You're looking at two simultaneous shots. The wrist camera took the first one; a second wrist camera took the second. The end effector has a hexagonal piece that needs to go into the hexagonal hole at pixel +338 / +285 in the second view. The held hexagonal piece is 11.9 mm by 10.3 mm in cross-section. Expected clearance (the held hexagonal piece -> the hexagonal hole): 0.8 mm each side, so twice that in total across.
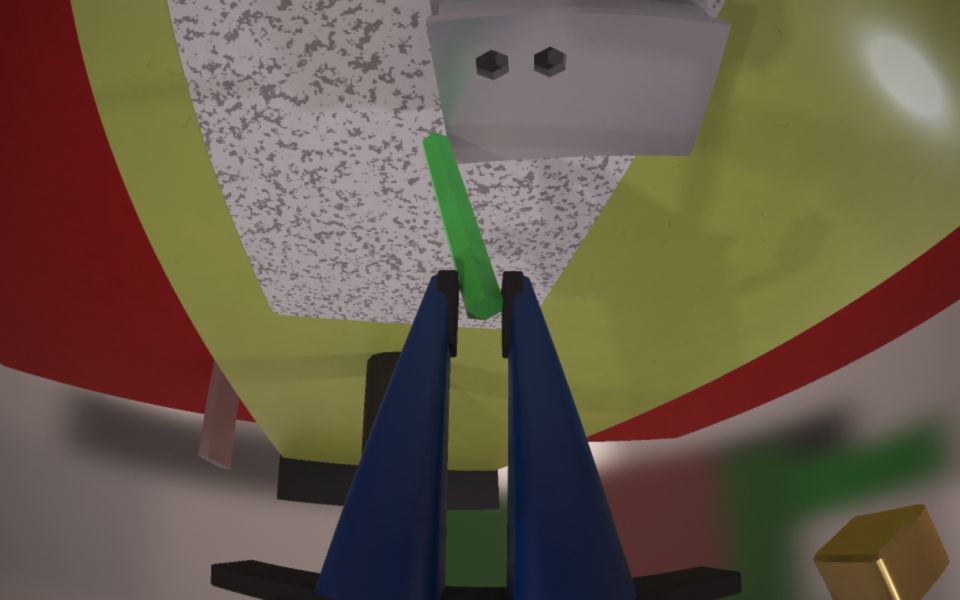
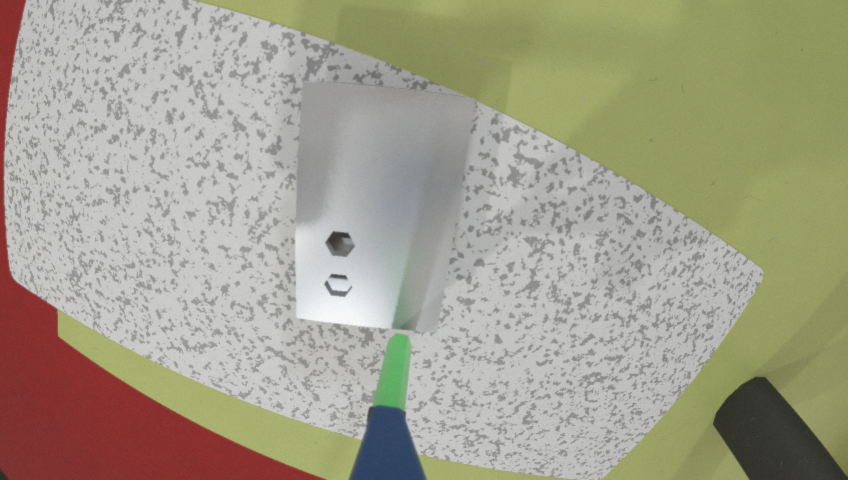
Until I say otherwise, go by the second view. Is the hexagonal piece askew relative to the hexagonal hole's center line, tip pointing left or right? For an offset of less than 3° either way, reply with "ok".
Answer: Right
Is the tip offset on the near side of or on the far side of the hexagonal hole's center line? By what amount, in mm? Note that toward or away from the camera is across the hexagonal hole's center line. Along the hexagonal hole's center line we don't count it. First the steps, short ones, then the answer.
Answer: The second view: tip at (400, 343), hexagonal hole at (338, 285)
The first view: tip at (435, 144), hexagonal hole at (492, 65)
Let g be the gap along the axis, d the offset away from the second view's camera, and s the offset to the right in the second view
s ≈ 33.3 mm
In the second view it looks 18.0 mm out along the axis: 0.51 g + 0.85 d - 0.15 s = 18.0
In the first view it looks -26.5 mm across the axis (right is positive): -1.0 d - 0.09 s = -26.5
Solving: g = 5.9 mm, d = 23.5 mm
Answer: Far side, 23.5 mm
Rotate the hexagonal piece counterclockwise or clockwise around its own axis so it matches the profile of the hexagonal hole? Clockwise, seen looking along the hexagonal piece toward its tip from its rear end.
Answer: Counterclockwise
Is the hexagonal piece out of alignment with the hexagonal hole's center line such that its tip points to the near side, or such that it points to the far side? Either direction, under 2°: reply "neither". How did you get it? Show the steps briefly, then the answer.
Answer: If it were straight, the hexagonal piece would be seen about 37° from end-on
It's seen about 25° from end-on
Its rear end leans 37 - 25 = 12° to the near side, so its tip points to the far side
Answer: Far side
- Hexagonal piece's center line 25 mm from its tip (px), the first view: (446, 180)
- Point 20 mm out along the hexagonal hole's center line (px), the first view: (495, 94)
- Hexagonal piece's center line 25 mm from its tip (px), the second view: (395, 367)
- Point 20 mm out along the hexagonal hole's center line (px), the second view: (331, 308)
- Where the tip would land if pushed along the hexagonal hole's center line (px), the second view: (400, 336)
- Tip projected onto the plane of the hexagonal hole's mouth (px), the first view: (435, 135)
